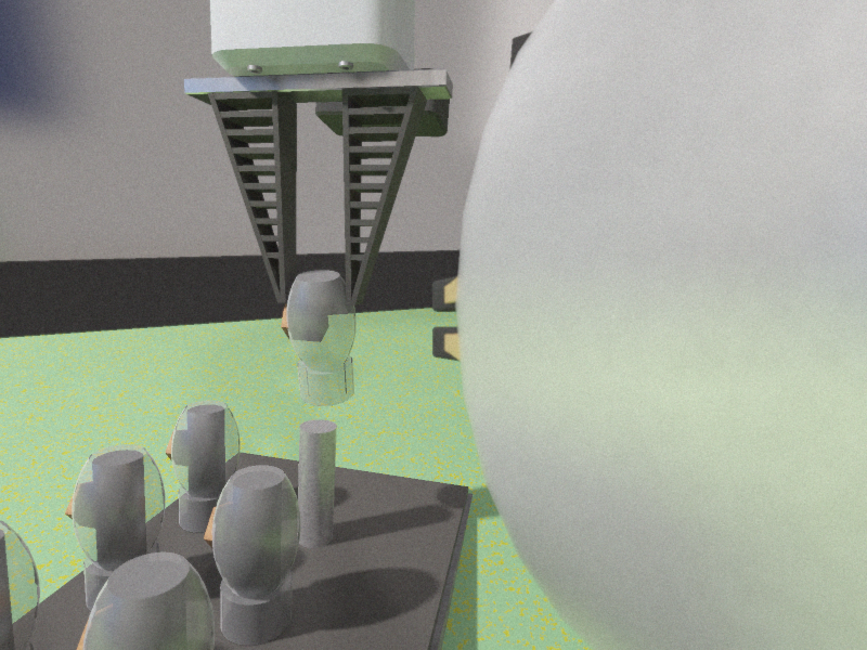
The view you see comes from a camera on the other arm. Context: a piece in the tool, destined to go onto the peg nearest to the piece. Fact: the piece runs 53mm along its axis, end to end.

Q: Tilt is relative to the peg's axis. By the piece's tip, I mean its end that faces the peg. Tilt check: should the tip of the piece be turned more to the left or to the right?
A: left

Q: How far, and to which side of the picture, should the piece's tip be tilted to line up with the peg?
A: 6° to the left

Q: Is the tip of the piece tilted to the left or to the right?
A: The tip is tilted to the right.

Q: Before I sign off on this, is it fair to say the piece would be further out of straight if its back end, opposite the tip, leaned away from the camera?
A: No

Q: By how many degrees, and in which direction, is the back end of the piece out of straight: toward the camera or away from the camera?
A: 10°, toward the camera

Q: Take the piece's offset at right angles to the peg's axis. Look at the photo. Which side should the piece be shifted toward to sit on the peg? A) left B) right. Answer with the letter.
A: A

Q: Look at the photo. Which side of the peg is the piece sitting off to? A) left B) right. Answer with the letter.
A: B

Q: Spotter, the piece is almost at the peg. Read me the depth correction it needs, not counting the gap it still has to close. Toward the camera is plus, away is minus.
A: +11 mm
